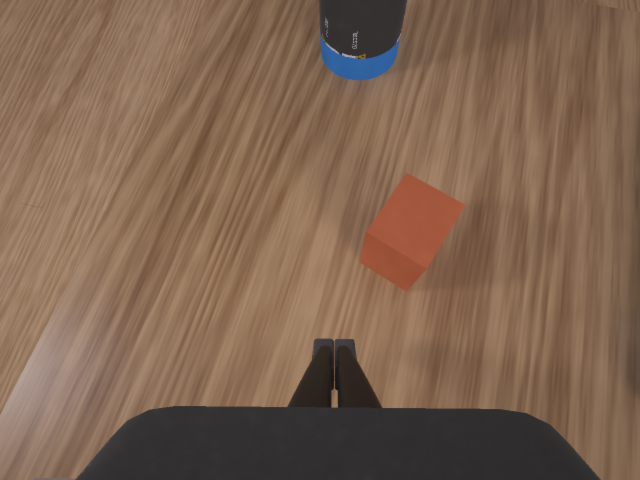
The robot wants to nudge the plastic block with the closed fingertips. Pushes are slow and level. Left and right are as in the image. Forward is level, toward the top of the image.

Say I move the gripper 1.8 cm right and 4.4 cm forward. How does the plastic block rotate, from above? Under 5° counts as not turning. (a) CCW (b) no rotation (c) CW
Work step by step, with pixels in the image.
The push goes from (334, 348) to (377, 232).
In the image, it goes mostly up.
The center of mass is at (406, 236). Projected to the push's height, it's at (410, 230).
The push's line passes left of the center of mass.
Pushing up, left of the center of mass, turns it clockwise.
Answer: c

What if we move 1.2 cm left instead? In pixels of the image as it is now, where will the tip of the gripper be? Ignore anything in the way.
(299, 348)

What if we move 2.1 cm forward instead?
(333, 289)
